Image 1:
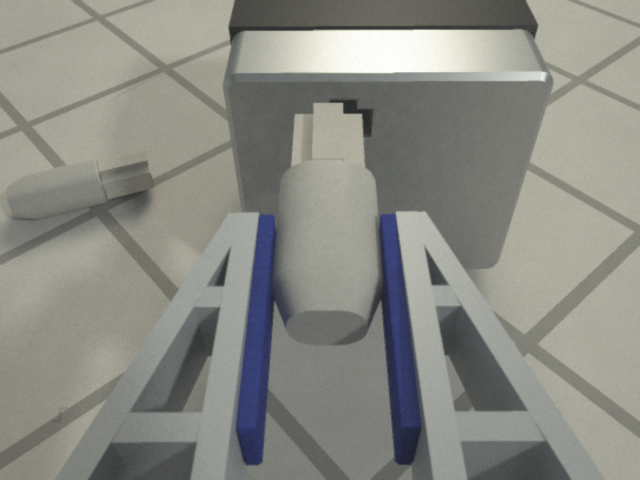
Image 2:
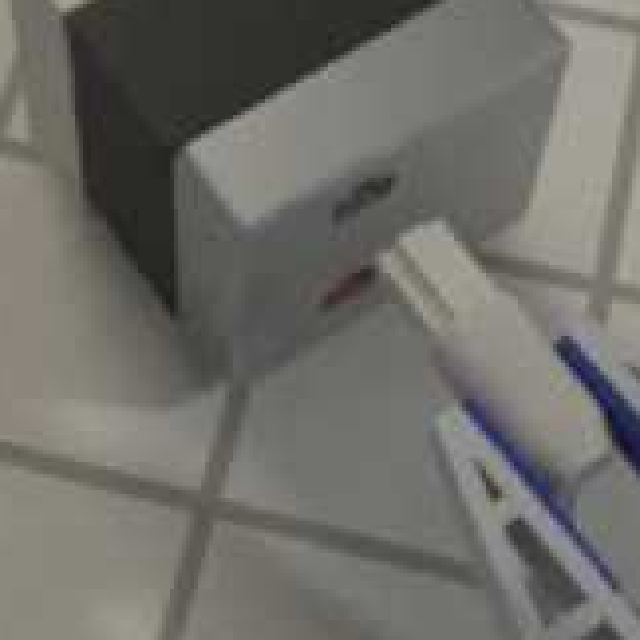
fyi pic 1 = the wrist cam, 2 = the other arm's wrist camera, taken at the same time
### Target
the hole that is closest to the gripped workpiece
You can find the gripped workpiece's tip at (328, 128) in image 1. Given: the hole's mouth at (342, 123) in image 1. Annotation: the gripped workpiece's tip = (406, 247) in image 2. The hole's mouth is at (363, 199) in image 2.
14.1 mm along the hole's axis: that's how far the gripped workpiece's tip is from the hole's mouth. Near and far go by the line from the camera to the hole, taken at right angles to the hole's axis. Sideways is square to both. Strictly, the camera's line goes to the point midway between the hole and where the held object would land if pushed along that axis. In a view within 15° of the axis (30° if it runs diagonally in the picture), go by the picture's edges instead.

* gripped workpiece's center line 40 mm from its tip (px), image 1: (327, 315)
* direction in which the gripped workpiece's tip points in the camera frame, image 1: [0.01, -0.73, 0.68]
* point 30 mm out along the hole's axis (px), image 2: (480, 346)
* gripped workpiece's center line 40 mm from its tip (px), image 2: (574, 463)
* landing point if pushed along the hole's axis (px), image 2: (351, 178)
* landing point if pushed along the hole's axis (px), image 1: (328, 84)
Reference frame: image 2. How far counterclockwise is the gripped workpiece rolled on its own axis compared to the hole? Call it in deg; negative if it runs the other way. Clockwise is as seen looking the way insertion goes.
0
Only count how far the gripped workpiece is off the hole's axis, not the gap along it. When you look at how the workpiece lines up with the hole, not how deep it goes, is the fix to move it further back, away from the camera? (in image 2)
Yes
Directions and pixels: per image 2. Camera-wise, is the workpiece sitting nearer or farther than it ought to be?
nearer
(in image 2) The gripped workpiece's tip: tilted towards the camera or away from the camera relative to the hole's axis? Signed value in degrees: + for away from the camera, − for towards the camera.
-1
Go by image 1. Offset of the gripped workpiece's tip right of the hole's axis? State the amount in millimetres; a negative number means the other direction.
-2.8
